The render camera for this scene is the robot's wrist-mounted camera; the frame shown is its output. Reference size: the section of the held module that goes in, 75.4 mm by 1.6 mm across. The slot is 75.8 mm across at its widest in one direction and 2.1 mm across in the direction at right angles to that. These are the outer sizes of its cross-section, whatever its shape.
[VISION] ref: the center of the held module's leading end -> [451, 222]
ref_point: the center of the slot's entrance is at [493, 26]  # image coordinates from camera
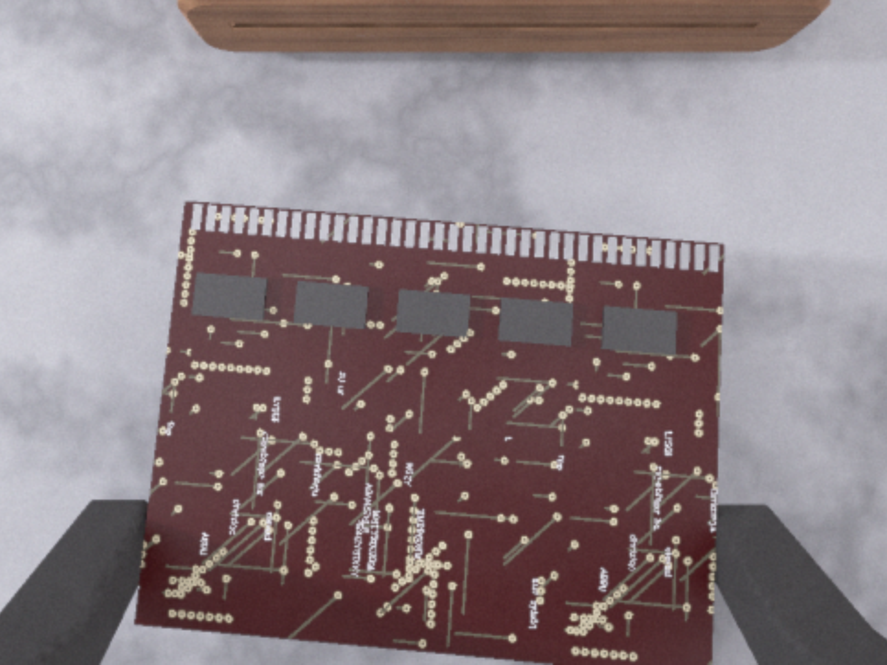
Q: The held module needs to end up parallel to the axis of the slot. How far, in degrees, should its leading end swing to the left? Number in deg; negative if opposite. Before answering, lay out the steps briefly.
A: Leading end at [451, 222]
50 mm back along its center line: [423, 596]
If it were straight, that would be at [453, 597]
The difference has a component of 29.6 px to the left
At about 7.57 px/mm, that's 29.6 / 7.57 = 3.9 mm
Its rear end leans asin(3.9 / 50) = 4° that way, so its leading end points to the right
Answer: +4
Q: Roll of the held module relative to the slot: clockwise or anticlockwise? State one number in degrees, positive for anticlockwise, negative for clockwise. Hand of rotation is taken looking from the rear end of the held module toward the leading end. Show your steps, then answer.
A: Across its leading end, its midline runs from [197, 202] to [710, 242]
Matched to the slot, that would run from [197, 201] to [710, 243]
So it's rolled about 0°
Answer: 0
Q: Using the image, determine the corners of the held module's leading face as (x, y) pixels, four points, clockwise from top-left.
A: [196, 201], [712, 242], [708, 243], [199, 203]
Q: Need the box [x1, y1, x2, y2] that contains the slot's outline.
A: [238, 24, 752, 29]
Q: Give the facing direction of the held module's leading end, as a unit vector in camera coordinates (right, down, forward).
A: [0.08, -0.99, 0.13]
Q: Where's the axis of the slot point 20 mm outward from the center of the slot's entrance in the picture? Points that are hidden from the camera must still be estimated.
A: [495, 162]
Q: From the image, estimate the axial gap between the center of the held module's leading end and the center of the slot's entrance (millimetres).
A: 28.4 mm
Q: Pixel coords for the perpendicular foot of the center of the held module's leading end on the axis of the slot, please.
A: [496, 222]
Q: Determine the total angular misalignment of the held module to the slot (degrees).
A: 4 deg
